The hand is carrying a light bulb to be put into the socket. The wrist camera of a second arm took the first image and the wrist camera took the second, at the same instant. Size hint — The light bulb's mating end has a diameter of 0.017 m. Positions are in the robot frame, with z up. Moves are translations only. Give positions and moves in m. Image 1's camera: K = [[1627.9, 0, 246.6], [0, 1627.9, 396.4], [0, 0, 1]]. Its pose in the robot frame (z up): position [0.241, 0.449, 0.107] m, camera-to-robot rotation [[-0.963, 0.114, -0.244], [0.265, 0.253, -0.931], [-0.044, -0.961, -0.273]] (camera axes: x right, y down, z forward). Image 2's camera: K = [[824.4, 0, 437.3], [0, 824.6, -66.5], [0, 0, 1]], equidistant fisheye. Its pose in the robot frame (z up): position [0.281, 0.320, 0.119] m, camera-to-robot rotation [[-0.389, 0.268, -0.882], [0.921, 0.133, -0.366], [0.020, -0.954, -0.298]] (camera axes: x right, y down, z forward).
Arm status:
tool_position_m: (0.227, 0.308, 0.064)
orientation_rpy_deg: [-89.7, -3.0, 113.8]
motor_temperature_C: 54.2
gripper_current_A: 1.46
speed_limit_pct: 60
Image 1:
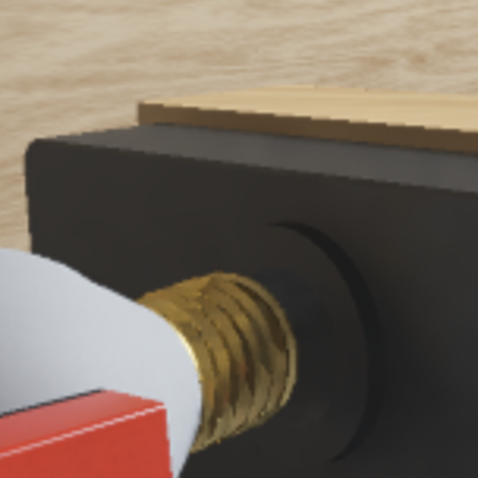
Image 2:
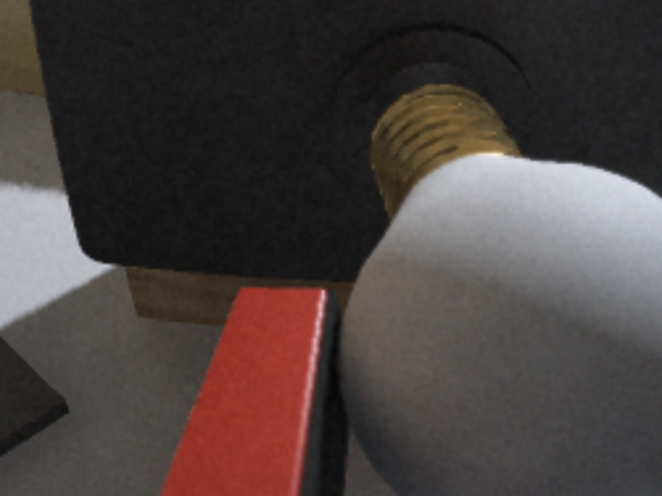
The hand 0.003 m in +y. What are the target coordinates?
(0.227, 0.311, 0.064)

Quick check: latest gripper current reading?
1.46 A

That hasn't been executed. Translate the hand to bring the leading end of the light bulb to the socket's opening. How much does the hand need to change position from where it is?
(-0.006, -0.002, -0.001)
